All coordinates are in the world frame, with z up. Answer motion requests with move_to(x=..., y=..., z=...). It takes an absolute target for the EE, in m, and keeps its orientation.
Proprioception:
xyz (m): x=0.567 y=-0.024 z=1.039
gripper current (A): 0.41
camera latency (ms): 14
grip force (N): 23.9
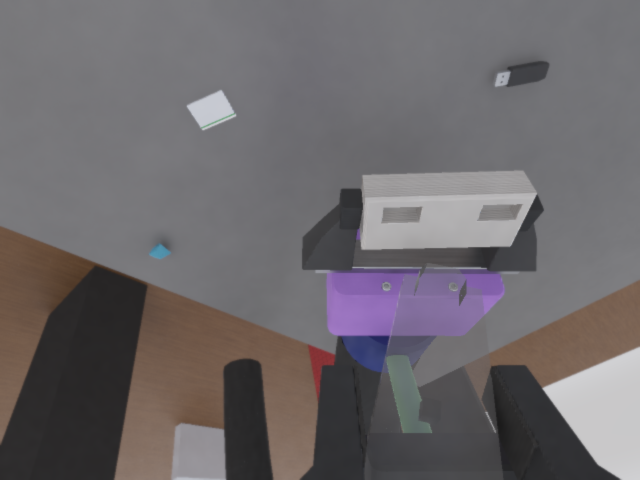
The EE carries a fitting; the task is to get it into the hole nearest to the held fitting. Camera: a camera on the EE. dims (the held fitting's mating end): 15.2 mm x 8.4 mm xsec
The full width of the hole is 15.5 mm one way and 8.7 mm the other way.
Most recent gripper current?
0.41 A
